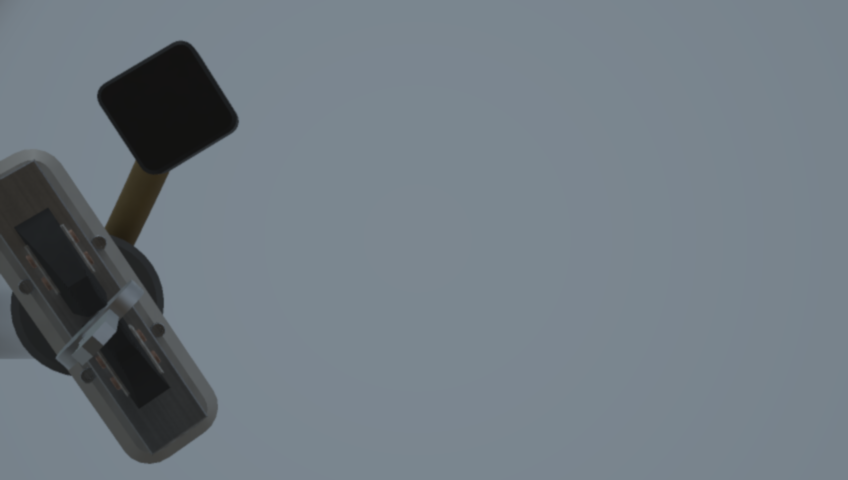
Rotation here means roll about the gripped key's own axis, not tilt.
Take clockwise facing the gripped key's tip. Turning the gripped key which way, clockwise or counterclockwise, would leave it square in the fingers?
Clockwise
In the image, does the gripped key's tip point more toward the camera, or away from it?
Toward
